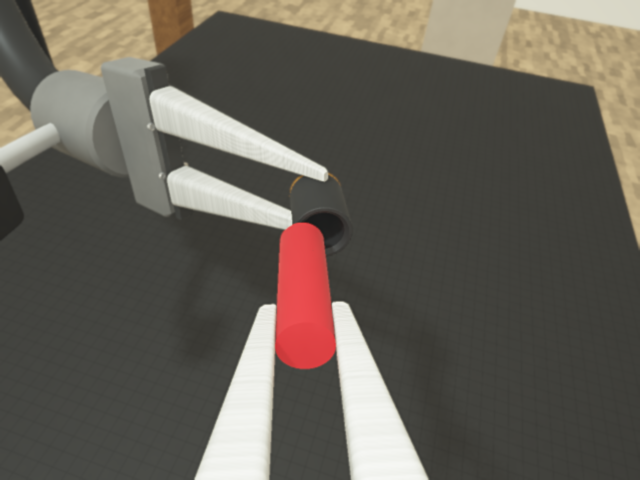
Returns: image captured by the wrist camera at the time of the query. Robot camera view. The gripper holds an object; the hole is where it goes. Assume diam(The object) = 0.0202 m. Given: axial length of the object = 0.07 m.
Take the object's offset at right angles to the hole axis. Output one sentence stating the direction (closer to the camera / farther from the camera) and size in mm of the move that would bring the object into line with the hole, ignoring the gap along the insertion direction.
Move it 0.9 mm closer to the camera.

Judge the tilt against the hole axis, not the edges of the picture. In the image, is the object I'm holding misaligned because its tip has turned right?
Yes

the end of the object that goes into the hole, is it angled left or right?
right

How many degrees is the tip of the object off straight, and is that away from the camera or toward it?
5°, away from the camera

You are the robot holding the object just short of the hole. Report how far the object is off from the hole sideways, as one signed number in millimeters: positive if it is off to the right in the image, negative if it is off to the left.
-10.3 mm
